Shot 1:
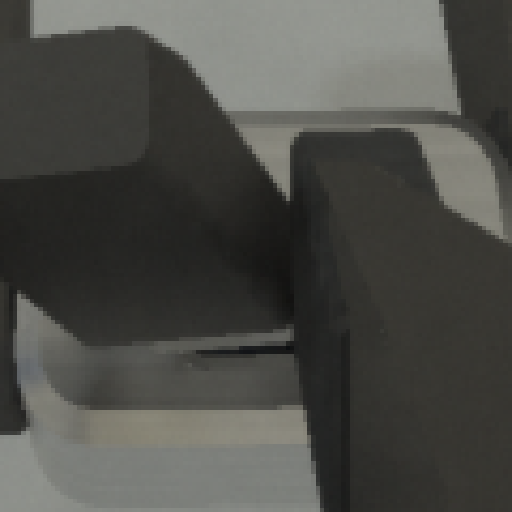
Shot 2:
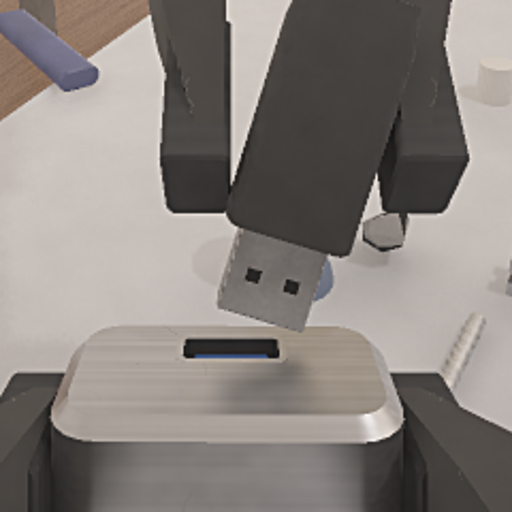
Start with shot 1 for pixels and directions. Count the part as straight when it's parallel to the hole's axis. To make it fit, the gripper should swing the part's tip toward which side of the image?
Left
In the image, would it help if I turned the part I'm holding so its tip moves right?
No
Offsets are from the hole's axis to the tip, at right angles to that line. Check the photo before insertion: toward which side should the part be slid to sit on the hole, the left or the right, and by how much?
The right, 3.7 mm
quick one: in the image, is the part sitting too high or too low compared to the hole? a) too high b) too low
b
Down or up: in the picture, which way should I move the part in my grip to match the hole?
up
